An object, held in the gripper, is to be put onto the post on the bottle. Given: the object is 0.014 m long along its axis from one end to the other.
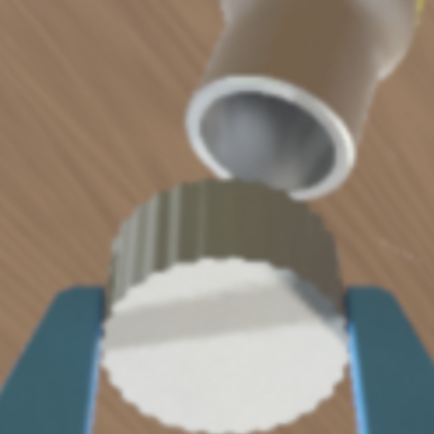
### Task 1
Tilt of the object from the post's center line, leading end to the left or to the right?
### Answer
left
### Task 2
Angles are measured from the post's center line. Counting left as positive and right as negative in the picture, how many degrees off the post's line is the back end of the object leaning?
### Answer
-14°
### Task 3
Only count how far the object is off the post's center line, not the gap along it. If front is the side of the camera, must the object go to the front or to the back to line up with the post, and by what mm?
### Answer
To the front, 2 mm.
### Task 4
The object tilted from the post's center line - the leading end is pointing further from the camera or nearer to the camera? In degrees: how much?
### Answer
further, 15°
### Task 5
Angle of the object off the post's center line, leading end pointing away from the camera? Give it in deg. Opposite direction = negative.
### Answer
15
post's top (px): (266, 143)
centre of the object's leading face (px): (224, 266)
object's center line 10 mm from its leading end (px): (224, 326)
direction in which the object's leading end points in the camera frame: [0.01, -0.53, 0.85]
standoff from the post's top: 19 mm
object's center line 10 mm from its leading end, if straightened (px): (199, 333)
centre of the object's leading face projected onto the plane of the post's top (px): (266, 154)
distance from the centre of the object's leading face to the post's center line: 2 mm
